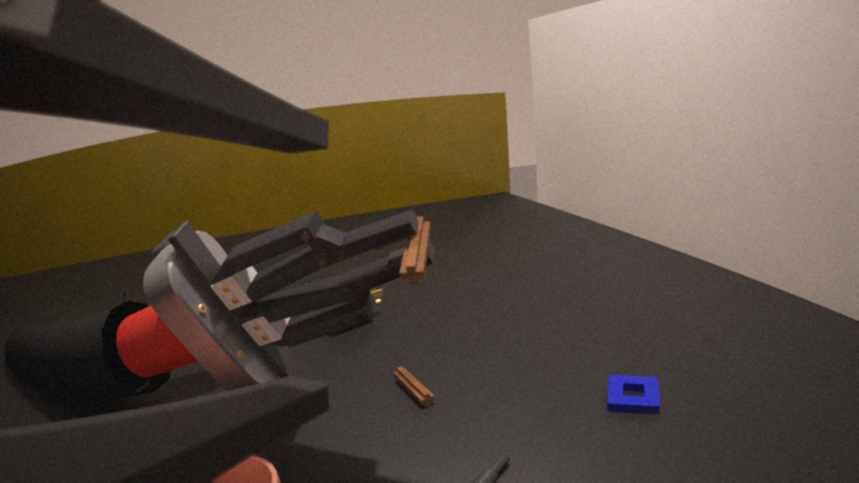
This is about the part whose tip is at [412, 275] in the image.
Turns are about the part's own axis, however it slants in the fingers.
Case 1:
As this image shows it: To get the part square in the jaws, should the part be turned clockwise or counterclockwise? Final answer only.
counterclockwise
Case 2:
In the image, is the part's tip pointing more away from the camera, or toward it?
toward
